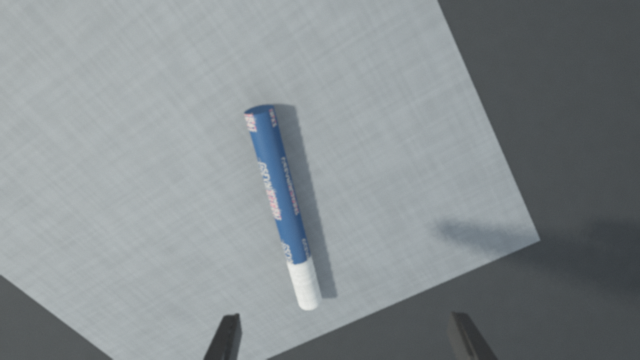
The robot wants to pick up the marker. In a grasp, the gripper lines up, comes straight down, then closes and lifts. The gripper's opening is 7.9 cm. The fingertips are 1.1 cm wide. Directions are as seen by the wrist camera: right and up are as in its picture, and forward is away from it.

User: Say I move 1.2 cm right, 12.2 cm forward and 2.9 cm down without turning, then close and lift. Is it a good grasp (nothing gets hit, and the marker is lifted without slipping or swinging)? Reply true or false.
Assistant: false

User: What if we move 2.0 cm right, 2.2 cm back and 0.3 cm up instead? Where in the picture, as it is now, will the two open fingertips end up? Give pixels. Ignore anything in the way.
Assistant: [287, 337] and [529, 335]

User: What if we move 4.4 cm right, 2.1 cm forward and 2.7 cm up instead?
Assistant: [351, 242] and [533, 241]

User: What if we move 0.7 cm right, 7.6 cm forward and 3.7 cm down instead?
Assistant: [280, 339] and [416, 338]
